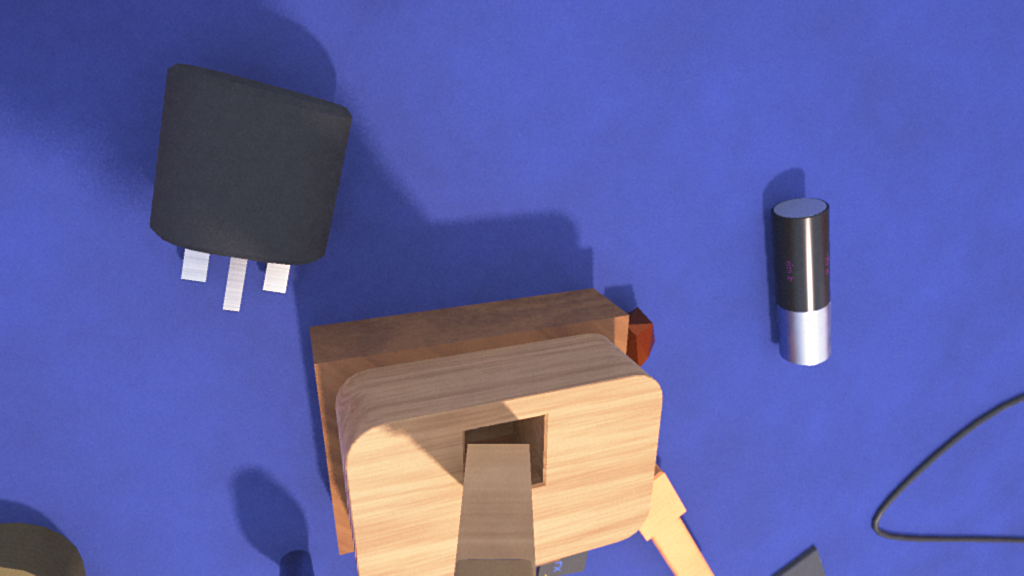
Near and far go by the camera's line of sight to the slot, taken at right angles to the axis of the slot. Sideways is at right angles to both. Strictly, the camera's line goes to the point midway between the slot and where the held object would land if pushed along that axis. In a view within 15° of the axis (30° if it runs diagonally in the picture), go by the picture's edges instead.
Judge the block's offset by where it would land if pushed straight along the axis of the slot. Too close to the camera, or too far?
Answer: Too close.
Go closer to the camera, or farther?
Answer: Farther.
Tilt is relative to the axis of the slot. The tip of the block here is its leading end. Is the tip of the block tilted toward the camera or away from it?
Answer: away
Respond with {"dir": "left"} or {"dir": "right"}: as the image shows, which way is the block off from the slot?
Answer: {"dir": "left"}
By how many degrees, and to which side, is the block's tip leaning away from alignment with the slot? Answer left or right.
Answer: 18 degrees, right
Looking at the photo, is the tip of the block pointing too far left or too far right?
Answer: It's pointing too far right.
